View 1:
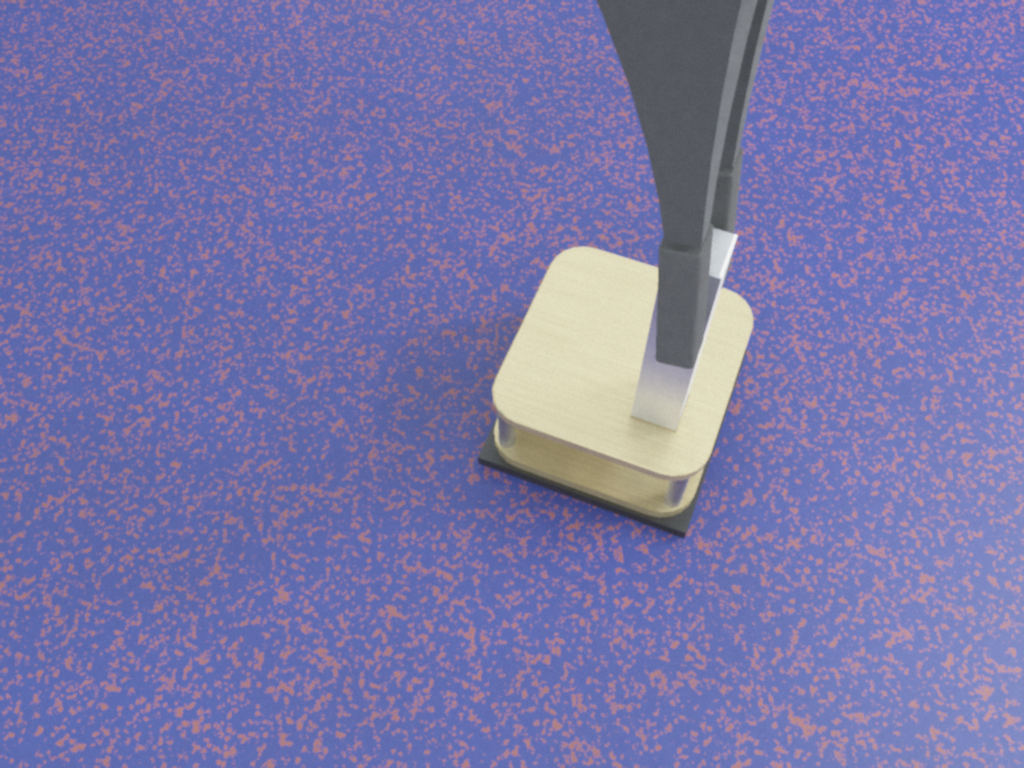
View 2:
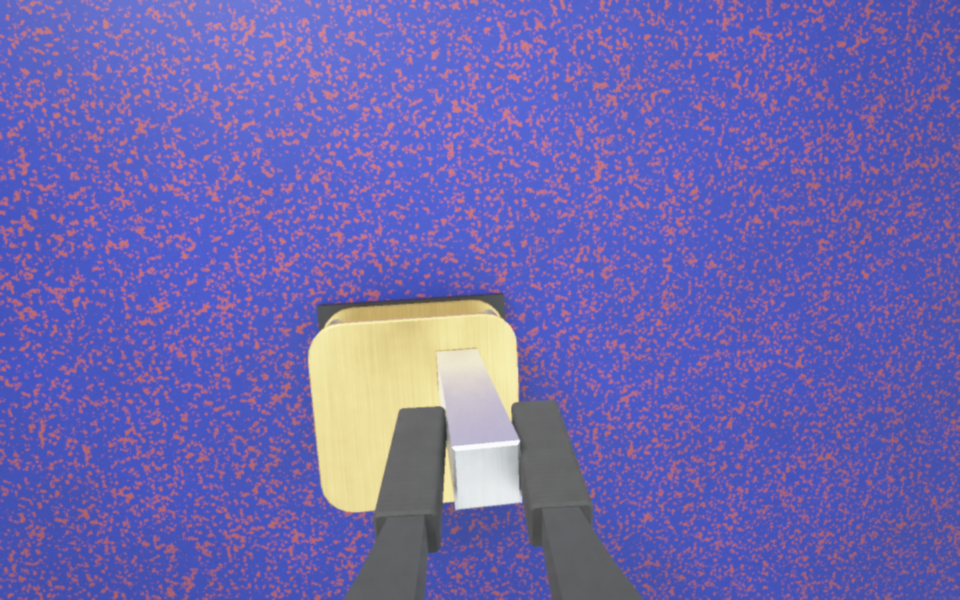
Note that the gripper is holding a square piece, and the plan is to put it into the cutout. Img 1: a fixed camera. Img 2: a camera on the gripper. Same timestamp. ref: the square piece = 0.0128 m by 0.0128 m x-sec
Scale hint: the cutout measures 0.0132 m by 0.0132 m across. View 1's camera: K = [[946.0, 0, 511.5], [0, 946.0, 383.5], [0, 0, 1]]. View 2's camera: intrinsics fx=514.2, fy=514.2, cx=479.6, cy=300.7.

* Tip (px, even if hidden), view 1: [659, 405]
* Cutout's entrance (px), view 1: [659, 405]
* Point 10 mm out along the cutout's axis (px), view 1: [664, 387]
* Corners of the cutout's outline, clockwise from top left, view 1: [644, 378], [689, 394], [675, 433], [629, 417]
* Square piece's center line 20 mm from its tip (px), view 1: [669, 367]
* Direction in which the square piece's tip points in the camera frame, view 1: [0.01, 0.51, 0.86]
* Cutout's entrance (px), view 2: [457, 369]
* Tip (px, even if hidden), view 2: [457, 369]
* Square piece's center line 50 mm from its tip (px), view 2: [476, 434]
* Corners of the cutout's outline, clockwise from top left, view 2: [435, 350], [477, 347], [479, 387], [438, 390]
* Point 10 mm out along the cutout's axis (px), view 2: [460, 378]
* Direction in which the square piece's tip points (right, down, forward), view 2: [-0.12, -0.16, 0.98]
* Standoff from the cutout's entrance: 0 mm
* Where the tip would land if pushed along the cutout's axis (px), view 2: [457, 368]
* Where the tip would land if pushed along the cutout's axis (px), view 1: [659, 405]
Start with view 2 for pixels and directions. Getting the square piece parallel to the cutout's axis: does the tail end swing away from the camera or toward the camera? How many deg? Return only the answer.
0 degrees
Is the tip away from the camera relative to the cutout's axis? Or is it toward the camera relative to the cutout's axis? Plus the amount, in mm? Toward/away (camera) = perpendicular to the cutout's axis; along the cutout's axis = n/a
0 mm
